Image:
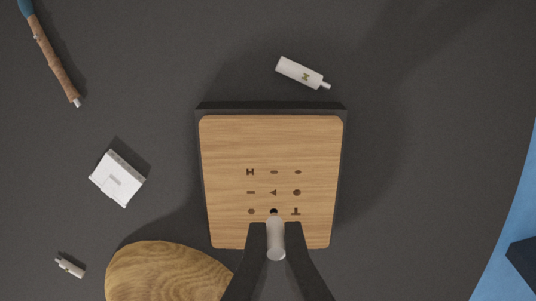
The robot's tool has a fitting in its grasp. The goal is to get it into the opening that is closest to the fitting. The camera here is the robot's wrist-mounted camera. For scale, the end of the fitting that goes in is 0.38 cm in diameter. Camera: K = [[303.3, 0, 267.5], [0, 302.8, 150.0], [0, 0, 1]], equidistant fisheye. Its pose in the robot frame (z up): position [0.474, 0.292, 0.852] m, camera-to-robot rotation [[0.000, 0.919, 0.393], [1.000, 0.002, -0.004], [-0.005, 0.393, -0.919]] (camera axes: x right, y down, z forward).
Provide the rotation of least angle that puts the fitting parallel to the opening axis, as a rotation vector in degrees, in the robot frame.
[1, 0, 0]
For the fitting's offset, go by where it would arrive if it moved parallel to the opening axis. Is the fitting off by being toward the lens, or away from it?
Toward the lens, 2 mm.
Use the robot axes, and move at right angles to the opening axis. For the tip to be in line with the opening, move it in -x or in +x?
+x
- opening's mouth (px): (273, 211)
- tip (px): (274, 215)
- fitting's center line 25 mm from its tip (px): (276, 249)
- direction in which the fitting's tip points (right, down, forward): [-0.02, -0.39, 0.92]
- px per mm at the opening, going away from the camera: 1.6
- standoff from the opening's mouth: 7 mm
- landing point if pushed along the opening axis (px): (273, 207)
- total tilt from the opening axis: 1 degree
